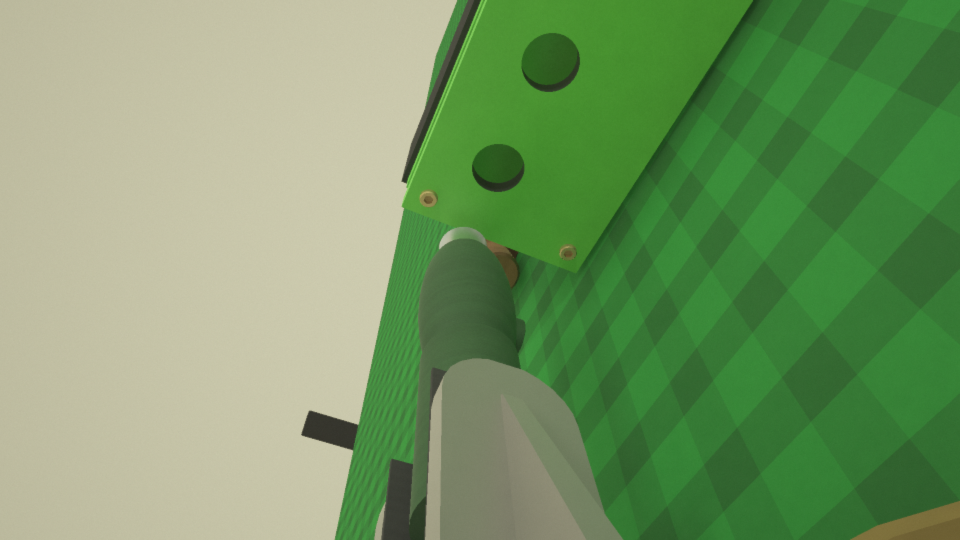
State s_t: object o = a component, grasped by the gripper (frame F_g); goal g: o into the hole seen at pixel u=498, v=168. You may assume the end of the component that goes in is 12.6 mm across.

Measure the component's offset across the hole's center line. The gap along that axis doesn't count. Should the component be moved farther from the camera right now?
No
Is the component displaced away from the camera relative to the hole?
Yes
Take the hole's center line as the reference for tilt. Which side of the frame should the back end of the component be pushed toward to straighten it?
Left
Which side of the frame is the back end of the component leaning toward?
Right
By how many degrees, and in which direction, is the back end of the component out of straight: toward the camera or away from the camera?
8°, toward the camera
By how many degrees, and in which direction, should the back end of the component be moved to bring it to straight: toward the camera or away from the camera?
8°, away from the camera
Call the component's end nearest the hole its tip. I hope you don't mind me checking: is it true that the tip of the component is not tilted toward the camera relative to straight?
Yes
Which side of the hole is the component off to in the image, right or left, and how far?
Left, 8.3 mm
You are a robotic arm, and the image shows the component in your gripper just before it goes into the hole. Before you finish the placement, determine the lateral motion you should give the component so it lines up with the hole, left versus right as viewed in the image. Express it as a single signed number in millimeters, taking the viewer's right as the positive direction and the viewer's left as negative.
+8.3 mm
